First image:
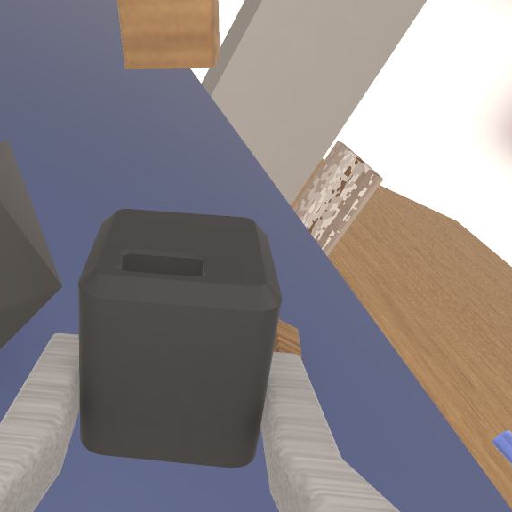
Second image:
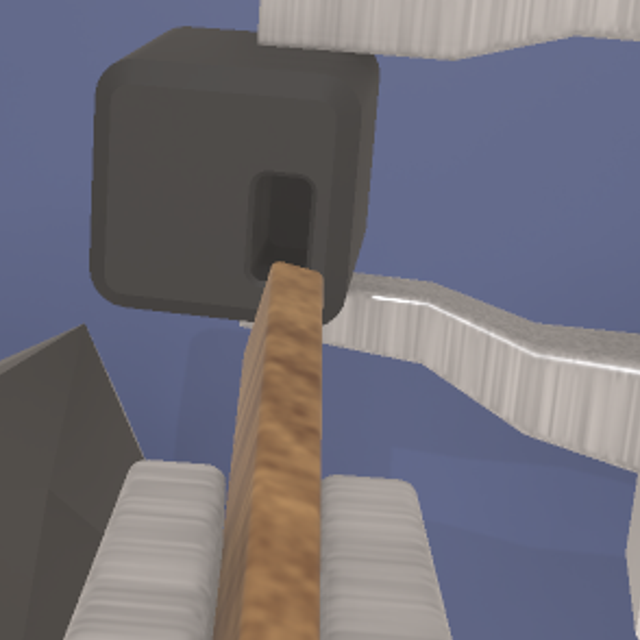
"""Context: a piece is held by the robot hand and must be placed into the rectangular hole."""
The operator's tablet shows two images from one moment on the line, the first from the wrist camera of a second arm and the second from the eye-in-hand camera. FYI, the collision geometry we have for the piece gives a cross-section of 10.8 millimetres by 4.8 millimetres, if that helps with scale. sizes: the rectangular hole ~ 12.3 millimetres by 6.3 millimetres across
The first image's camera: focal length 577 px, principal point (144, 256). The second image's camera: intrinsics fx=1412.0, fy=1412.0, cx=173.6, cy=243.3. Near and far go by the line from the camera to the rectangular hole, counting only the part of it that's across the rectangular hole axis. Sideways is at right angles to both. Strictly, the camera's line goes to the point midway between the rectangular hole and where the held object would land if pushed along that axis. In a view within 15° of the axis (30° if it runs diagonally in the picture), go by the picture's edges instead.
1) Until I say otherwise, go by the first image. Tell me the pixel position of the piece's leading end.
(172, 63)
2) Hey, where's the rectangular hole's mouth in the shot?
(162, 261)
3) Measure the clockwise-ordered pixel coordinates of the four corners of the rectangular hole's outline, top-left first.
(123, 249), (203, 255), (203, 275), (117, 268)
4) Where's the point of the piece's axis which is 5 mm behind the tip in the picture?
(169, 18)
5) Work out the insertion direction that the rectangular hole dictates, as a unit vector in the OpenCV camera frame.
[-0.04, 0.89, 0.45]
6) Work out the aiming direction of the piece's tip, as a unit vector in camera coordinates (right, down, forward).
[0.10, 0.84, 0.53]
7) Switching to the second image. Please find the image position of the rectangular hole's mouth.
(279, 231)
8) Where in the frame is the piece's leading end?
(282, 318)
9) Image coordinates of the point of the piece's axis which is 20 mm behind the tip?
(275, 432)
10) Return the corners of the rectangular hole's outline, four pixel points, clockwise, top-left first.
(255, 175), (312, 180), (304, 287), (248, 281)
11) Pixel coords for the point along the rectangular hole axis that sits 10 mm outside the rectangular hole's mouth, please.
(267, 256)
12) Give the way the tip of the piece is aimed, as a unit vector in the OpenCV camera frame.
[0.10, -0.40, 0.91]
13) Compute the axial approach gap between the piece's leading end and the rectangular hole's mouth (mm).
28.6 mm
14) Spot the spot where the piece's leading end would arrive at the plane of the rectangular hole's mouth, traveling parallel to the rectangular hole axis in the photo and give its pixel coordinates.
(317, 235)
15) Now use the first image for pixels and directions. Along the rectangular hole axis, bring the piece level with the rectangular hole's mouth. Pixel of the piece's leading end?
(159, 275)
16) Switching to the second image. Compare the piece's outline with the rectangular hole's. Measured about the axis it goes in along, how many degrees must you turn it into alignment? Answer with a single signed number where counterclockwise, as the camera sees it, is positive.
+13 degrees
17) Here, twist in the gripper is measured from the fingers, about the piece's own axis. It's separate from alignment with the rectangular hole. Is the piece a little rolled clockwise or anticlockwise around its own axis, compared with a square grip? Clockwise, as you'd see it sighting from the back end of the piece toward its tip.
clockwise
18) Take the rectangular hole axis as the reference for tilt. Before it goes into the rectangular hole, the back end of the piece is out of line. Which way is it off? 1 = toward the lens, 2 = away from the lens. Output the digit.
2
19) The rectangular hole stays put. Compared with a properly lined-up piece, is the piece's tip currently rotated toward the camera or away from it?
The tip is rotated 5° toward the camera.
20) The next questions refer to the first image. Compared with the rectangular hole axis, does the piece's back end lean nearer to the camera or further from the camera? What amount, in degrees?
nearer, 6°
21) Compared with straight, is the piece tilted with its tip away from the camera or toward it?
It's tilted with its tip away from the camera.
